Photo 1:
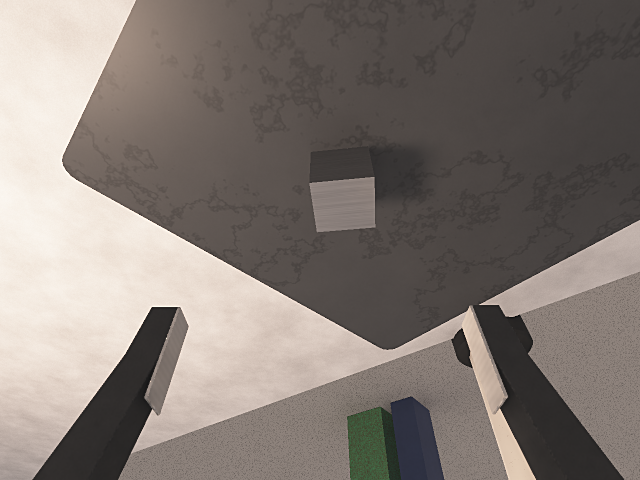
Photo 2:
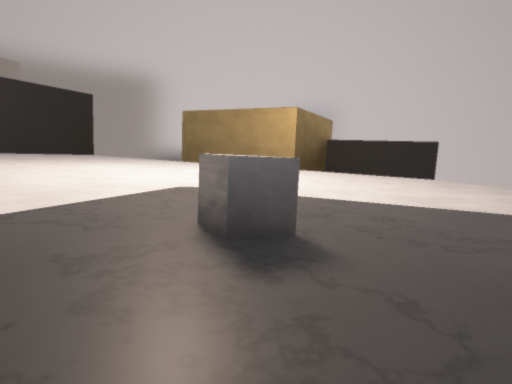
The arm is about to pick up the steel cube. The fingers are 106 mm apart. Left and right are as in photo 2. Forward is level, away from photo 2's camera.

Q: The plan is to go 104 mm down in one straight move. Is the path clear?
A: Yes
